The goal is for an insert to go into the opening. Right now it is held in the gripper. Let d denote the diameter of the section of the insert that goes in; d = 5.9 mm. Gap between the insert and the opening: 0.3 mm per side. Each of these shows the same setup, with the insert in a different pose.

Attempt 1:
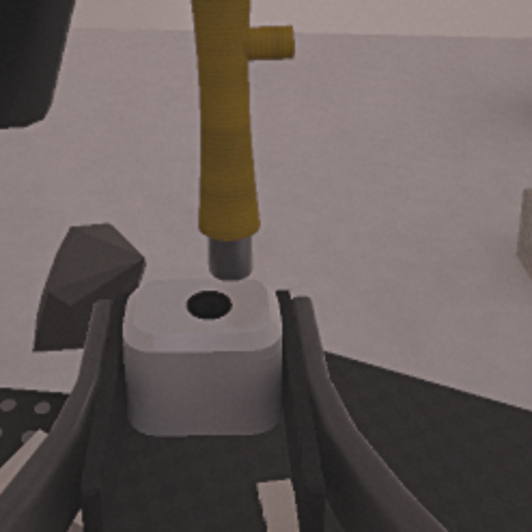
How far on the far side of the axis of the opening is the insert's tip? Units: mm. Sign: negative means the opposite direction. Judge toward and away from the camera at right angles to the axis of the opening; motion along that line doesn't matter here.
-12.1

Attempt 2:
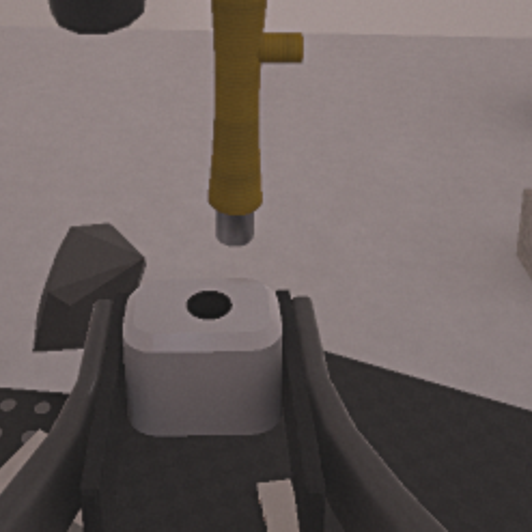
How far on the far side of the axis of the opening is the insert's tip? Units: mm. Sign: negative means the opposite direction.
0.7

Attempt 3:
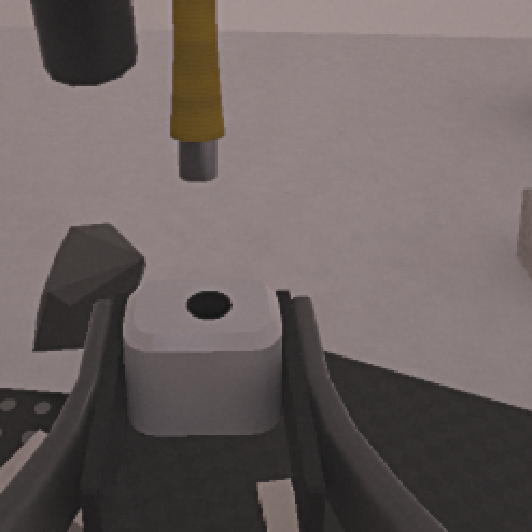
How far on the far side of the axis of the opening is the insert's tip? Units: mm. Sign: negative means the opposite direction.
0.8

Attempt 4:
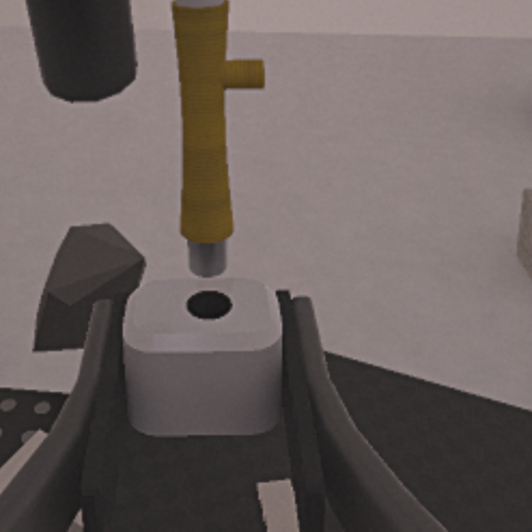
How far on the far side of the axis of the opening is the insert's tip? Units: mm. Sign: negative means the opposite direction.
0.0
